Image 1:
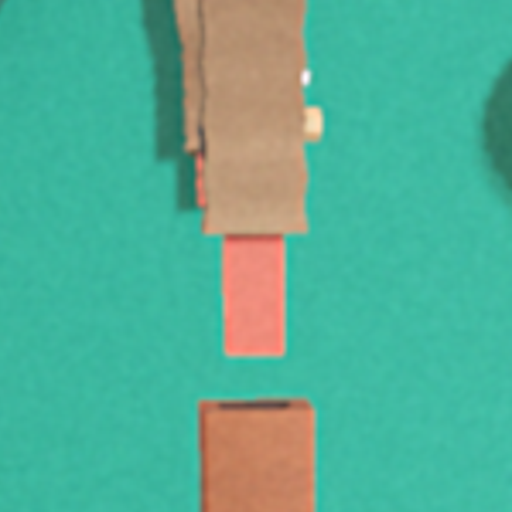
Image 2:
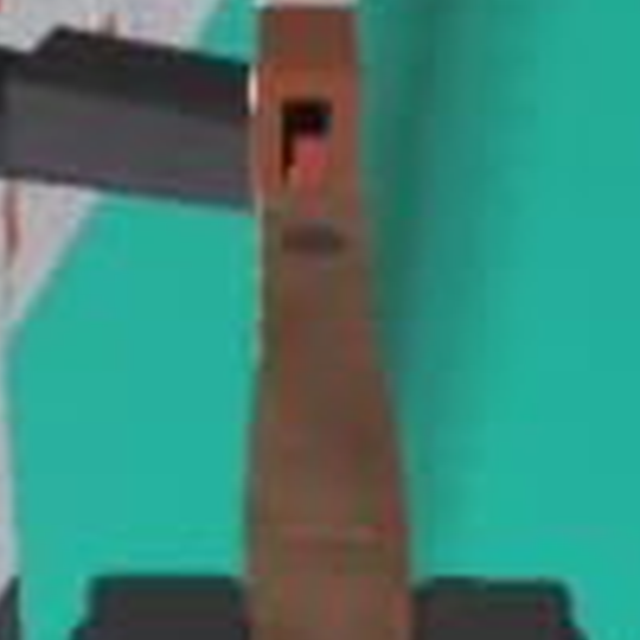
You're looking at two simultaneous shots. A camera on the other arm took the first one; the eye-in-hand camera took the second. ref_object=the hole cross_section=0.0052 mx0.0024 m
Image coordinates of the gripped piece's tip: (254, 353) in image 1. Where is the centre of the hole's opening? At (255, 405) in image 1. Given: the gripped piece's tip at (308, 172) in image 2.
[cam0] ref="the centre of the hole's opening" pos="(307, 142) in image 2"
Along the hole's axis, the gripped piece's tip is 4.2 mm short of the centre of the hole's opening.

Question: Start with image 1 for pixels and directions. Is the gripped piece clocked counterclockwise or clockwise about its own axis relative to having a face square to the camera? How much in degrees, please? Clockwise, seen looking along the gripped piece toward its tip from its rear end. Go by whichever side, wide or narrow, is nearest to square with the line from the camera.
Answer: Hard to tell from this view: probably between 11° clockwise and 18° counterclockwise. I'd look again from closer, or from another side.
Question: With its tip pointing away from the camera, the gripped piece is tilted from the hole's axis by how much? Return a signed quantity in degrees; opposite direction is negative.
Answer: 0
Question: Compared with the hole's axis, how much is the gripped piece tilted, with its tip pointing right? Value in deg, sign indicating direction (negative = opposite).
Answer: 0
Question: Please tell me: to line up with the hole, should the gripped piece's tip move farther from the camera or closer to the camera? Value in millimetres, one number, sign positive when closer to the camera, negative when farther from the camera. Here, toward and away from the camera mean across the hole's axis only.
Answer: 0
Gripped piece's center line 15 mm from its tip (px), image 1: (252, 163)
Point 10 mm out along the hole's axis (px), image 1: (253, 280)
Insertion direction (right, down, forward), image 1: [0.02, 0.99, 0.16]
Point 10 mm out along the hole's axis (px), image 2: (309, 216)
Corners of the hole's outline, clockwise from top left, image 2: (287, 102), (328, 102), (326, 182), (285, 181)
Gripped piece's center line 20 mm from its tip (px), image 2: (313, 333)
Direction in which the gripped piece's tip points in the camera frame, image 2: [0.00, -0.44, 0.90]
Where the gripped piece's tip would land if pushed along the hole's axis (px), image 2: (307, 142)
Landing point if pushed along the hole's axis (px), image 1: (255, 405)
